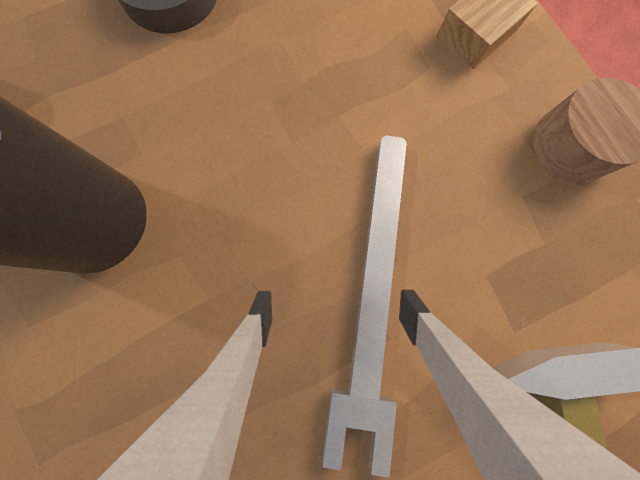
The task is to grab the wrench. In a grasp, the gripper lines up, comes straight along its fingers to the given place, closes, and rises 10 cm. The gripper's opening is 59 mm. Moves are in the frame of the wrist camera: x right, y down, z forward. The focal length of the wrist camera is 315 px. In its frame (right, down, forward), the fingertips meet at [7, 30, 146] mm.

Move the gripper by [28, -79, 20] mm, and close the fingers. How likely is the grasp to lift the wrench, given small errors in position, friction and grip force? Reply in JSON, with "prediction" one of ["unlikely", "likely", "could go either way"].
{"prediction": "unlikely"}

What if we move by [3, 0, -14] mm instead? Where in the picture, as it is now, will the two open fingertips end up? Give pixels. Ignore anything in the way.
[274, 313] and [415, 311]

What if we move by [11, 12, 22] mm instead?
[298, 321] and [409, 319]

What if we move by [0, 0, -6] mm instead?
[269, 309] and [403, 307]

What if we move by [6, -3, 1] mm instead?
[286, 298] and [412, 297]
